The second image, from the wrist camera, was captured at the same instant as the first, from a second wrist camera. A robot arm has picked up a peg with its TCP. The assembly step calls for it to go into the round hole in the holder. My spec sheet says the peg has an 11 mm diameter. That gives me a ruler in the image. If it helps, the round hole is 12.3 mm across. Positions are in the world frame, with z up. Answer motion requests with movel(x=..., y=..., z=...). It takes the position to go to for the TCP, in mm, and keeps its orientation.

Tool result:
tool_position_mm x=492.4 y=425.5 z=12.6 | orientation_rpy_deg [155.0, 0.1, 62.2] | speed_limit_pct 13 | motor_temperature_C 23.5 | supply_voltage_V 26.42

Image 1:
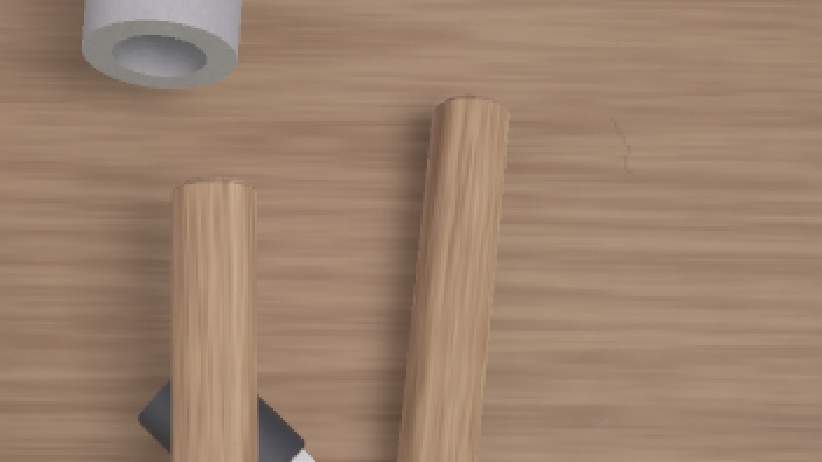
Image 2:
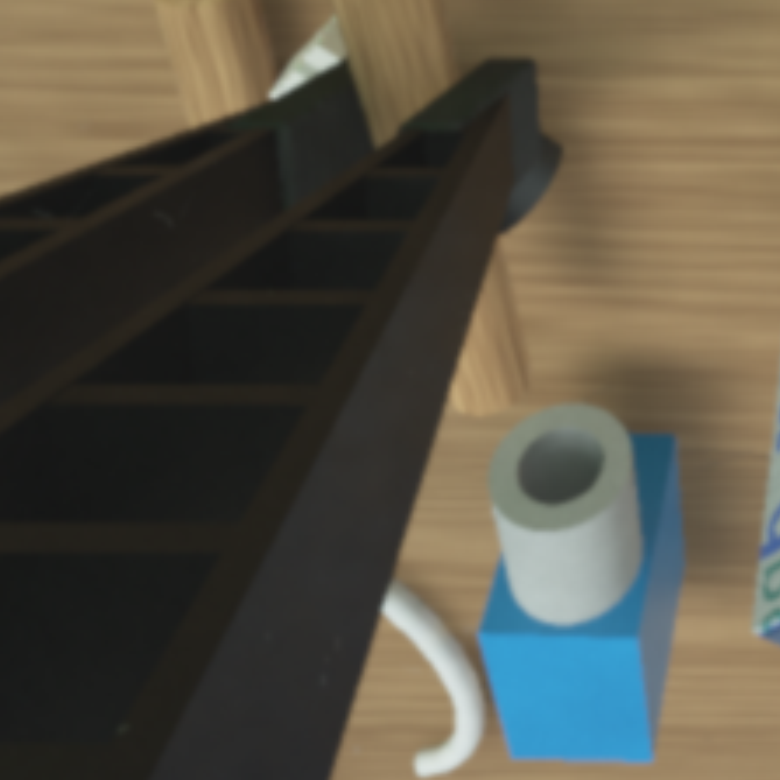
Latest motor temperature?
23.5 C
